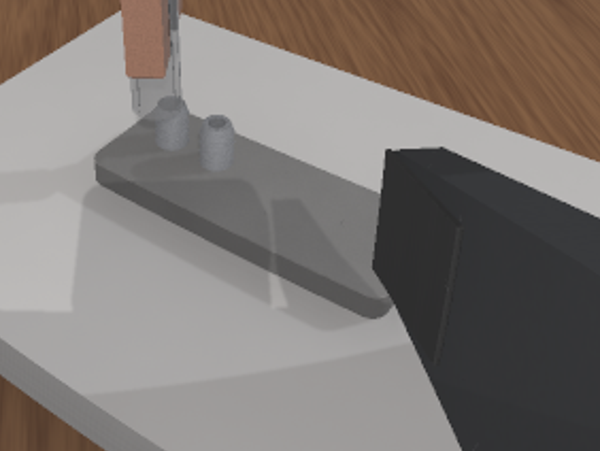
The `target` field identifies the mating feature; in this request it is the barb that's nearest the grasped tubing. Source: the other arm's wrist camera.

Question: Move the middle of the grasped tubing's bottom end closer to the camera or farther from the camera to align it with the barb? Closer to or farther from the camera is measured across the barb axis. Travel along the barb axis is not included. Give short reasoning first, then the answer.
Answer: Bottom at (157, 107), barb at (171, 103)
Gap along the axis ≈ 1.1 mm
Pushed straight on, it lands at (157, 111)
Its miss has a component of 7.2 px closer to the camera
Scale that way ≈ 2.03 px/mm
Offset = 7.2 / 2.03 = 3.5 mm
So: Farther

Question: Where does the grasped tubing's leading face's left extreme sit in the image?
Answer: (132, 108)

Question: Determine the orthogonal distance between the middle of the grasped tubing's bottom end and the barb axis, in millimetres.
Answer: 5.4 mm
